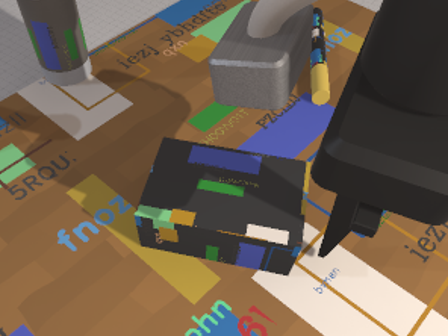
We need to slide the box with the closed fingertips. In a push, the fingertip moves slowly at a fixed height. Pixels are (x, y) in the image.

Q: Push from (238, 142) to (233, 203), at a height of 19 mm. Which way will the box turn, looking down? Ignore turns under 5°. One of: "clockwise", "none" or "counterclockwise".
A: clockwise
